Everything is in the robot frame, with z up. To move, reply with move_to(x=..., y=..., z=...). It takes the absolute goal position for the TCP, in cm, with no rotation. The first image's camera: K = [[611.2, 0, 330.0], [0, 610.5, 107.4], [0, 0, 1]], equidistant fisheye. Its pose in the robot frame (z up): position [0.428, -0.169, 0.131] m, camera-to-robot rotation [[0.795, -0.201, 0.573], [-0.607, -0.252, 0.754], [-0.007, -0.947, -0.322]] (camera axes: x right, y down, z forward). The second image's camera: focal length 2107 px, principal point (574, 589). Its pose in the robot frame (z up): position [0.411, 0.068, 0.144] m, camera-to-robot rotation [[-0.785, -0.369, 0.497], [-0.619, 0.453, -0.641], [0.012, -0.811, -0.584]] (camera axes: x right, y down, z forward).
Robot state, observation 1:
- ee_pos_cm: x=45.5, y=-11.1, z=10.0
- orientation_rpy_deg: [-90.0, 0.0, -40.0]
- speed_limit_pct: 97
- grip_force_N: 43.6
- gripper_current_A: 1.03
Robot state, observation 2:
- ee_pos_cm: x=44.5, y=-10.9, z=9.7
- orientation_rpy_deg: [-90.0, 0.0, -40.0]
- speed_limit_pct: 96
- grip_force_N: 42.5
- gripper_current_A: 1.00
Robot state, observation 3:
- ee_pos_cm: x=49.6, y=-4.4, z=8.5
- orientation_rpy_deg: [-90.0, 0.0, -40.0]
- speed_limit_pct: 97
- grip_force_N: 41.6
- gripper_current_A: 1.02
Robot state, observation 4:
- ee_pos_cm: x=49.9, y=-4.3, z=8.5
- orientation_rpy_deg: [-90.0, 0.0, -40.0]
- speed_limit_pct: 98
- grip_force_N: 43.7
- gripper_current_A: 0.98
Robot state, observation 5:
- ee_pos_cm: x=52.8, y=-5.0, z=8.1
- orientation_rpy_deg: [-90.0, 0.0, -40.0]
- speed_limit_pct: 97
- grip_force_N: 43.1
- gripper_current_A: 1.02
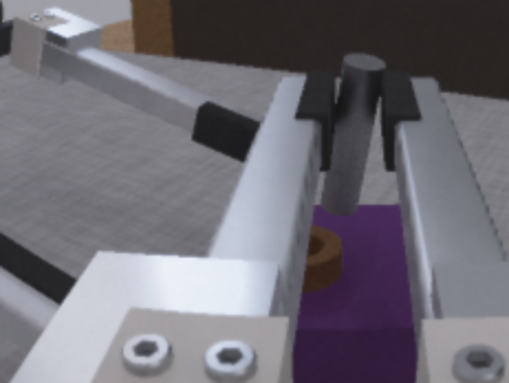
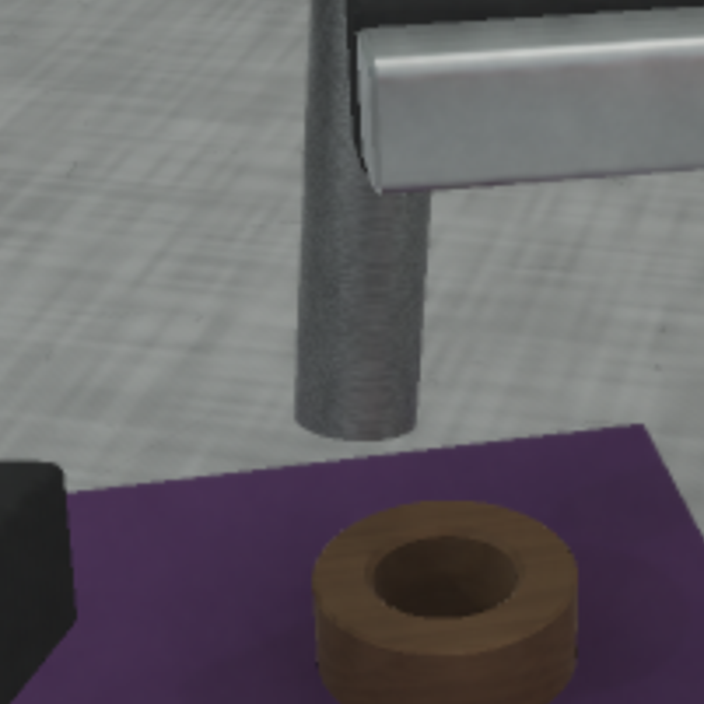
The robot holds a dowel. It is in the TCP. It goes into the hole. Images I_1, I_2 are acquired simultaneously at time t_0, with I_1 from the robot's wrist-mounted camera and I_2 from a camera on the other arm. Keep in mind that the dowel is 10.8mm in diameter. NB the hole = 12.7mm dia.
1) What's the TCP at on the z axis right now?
8.1
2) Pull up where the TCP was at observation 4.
x=49.9, y=-4.3, z=8.5
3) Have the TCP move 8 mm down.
move_to(x=52.8, y=-5.0, z=7.3)
